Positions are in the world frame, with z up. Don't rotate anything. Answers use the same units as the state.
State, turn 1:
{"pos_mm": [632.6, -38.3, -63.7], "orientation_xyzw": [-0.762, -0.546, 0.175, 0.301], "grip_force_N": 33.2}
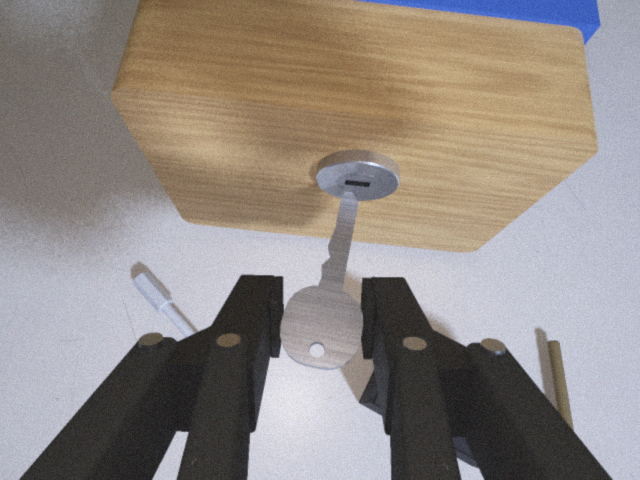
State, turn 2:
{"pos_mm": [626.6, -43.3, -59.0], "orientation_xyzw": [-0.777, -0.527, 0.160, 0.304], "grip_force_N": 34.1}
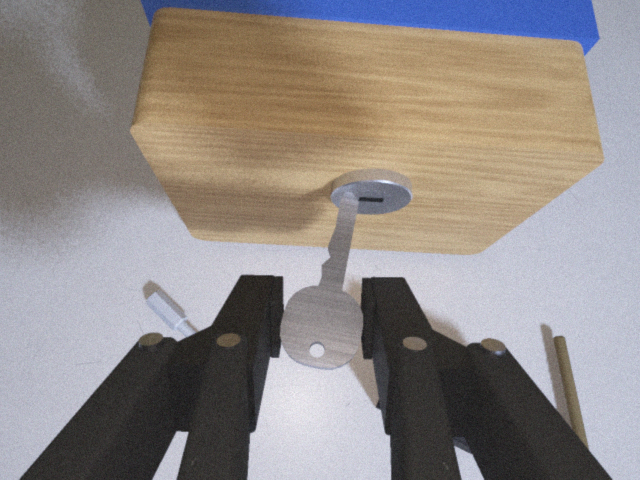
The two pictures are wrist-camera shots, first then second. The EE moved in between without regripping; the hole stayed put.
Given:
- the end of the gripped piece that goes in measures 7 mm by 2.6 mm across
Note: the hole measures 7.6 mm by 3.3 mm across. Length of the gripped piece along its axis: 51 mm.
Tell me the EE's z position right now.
-59.0
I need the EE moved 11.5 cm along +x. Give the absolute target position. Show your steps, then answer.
Now at [626.6, -43.3, -59.0]
Move by [115.0, 0.0, 0.0]
x: 626.6 + 115.0 = 741.6
y: -43.3 + 0.0 = -43.3
z: -59.0 + 0.0 = -59.0
=> [741.6, -43.3, -59.0]
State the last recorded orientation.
[-0.777, -0.527, 0.160, 0.304]
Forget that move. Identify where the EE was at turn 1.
[632.6, -38.3, -63.7]
